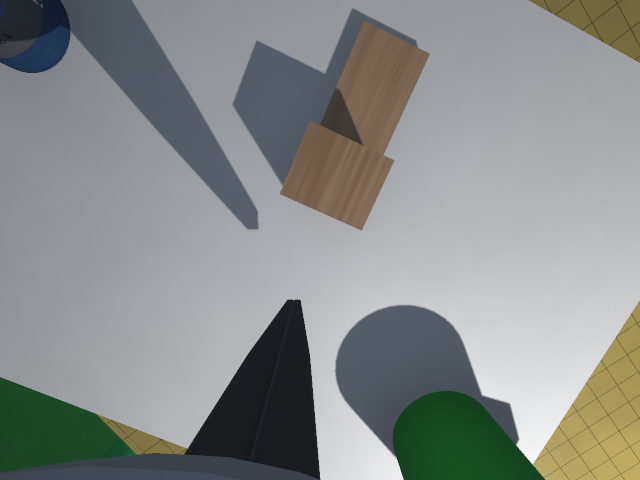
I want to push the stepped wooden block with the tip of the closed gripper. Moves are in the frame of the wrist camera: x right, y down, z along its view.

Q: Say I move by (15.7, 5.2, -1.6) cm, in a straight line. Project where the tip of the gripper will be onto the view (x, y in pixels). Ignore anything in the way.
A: (616, 426)

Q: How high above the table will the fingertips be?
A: 6.7 cm

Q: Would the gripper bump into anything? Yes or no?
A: No

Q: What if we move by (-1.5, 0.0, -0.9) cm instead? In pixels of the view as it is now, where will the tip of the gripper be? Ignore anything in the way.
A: (262, 314)

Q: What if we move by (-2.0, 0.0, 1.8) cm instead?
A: (265, 300)

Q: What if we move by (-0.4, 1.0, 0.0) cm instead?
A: (286, 326)
